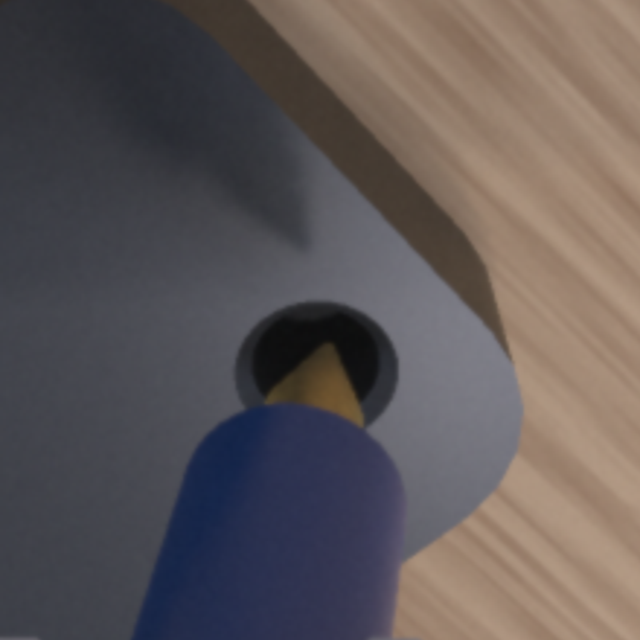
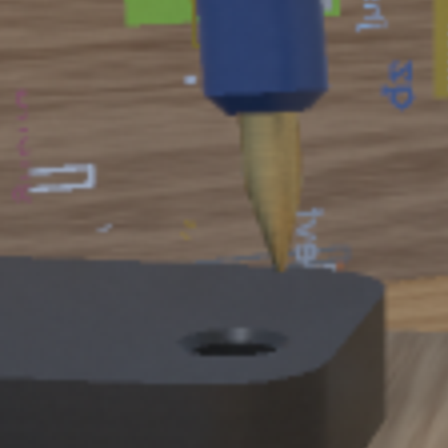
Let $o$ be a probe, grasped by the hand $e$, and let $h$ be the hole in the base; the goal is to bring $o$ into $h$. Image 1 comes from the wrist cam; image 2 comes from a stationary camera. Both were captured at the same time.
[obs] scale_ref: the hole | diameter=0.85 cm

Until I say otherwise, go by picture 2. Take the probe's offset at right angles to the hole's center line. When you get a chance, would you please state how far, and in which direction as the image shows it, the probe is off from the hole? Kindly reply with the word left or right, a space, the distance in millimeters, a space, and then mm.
right 4.6 mm
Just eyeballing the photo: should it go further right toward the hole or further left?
It should go further left.
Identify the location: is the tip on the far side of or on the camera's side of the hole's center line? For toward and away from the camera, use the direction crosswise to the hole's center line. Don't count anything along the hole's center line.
far side
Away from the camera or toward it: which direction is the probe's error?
Away from the camera.
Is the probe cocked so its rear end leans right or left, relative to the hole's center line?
left
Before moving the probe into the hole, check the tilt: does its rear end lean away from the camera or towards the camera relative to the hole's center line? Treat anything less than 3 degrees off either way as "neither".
away
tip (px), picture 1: [327, 349]
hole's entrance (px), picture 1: [316, 373]
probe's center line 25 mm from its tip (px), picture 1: [276, 582]
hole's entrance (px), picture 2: [233, 342]
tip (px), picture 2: [280, 271]
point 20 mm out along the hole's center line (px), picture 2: [228, 140]
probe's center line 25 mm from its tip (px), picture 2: [260, 17]
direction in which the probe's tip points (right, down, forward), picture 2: [0.05, 0.99, 0.10]
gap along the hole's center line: 6.3 mm
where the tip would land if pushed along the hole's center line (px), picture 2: [281, 333]
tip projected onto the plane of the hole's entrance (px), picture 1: [322, 299]
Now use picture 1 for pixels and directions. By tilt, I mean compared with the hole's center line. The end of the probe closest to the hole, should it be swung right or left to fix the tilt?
It should be swung left.
